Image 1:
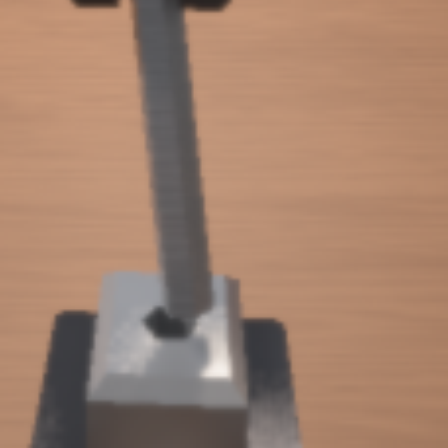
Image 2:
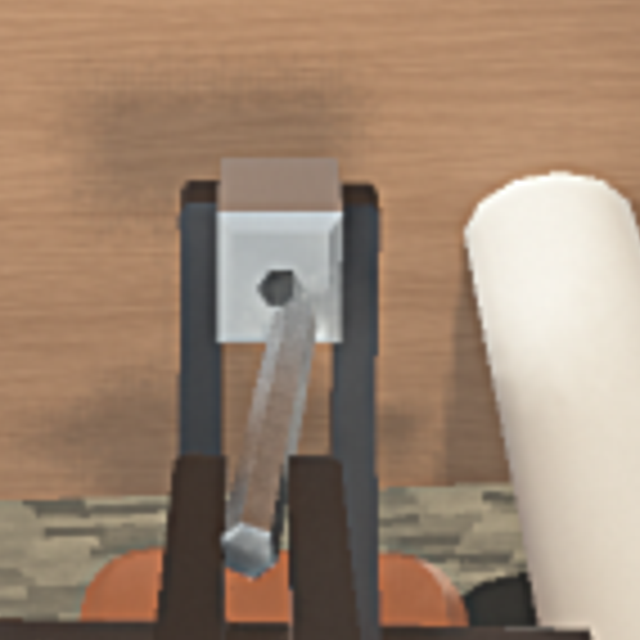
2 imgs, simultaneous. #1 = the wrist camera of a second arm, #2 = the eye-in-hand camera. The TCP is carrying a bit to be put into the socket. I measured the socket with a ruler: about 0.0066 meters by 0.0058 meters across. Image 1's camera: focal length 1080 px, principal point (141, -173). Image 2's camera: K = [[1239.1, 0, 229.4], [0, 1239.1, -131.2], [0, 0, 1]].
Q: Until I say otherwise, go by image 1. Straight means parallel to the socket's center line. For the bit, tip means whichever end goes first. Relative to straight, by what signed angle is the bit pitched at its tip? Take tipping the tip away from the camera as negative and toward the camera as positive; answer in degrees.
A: +11°
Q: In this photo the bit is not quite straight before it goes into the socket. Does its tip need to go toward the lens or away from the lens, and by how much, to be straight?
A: Away from the lens, 11°
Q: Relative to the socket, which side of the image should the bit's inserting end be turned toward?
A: Left
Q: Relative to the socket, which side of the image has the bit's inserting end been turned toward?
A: Right
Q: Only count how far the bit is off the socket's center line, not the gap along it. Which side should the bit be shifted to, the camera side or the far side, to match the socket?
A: The far side, 2 mm.
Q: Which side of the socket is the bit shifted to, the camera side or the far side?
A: The camera side, 2 mm.
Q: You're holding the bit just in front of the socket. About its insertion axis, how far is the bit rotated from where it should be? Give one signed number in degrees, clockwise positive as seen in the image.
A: +14°
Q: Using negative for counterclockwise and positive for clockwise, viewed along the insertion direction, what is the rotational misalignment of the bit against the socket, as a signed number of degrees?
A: +14°
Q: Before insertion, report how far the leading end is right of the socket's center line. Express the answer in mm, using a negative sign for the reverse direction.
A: +2
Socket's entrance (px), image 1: (170, 322)
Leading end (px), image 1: (188, 309)
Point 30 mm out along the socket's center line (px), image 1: (176, 79)
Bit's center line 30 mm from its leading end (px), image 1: (161, 42)
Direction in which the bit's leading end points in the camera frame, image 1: [0.10, 0.99, 0.03]
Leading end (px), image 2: (295, 319)
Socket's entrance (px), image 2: (280, 289)
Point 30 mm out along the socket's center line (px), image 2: (284, 454)
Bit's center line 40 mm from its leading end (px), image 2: (258, 503)
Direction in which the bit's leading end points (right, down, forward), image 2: [0.15, -0.12, 0.98]
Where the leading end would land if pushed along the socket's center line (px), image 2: (295, 303)
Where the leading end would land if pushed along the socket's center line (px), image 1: (188, 336)
